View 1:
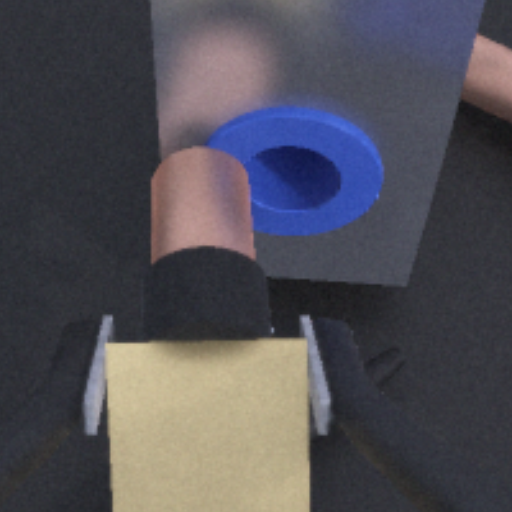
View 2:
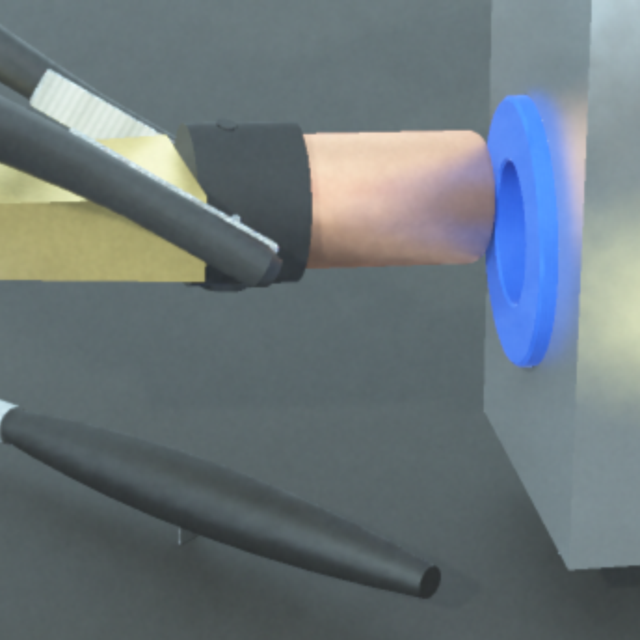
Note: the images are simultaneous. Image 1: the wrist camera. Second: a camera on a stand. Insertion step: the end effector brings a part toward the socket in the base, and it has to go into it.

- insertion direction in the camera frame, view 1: [0.10, -0.85, 0.52]
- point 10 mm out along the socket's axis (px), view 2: [420, 238]

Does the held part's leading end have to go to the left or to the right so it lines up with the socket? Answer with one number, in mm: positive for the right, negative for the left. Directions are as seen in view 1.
+14.5

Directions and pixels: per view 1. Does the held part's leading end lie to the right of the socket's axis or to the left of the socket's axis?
left
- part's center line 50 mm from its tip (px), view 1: [209, 456]
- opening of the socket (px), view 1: [290, 181]

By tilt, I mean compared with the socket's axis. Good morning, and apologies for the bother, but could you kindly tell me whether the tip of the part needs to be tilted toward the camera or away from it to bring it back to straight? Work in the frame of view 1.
Toward

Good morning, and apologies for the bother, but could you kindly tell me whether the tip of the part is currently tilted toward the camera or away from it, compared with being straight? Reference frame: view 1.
Away
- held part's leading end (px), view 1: [200, 180]

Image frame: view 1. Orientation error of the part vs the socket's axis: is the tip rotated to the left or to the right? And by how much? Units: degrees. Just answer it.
left, 6°
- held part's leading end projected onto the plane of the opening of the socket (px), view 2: [483, 196]
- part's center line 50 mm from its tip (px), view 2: [54, 208]
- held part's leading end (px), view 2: [474, 197]
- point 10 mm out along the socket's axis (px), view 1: [288, 229]
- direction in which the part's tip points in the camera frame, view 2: [0.98, -0.05, 0.17]
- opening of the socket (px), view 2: [509, 232]
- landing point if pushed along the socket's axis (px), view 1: [200, 175]

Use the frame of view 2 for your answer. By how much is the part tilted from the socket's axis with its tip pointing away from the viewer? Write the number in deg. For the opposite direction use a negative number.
+7

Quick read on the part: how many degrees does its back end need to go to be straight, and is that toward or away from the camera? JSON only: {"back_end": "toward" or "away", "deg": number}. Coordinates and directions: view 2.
{"back_end": "away", "deg": 7}

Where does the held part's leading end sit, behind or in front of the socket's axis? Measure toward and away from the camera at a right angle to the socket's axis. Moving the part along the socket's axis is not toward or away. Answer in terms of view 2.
behind

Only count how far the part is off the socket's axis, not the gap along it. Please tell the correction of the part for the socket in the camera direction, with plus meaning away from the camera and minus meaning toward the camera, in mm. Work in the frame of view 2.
-13.8 mm
